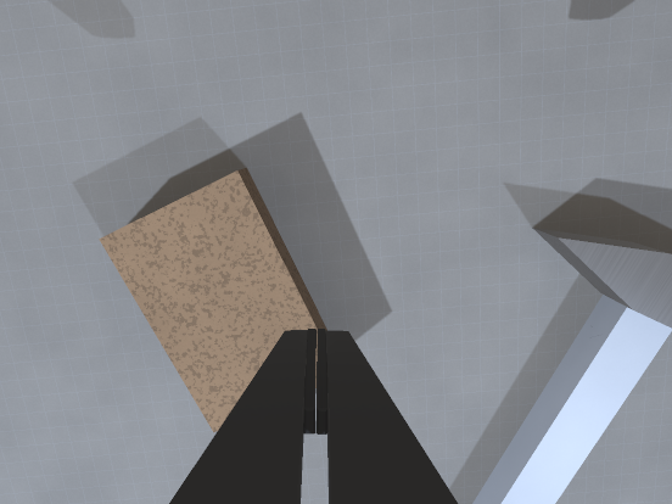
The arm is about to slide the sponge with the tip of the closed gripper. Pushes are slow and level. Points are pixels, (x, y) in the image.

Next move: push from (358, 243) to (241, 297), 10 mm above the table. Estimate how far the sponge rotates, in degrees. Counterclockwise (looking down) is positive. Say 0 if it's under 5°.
0
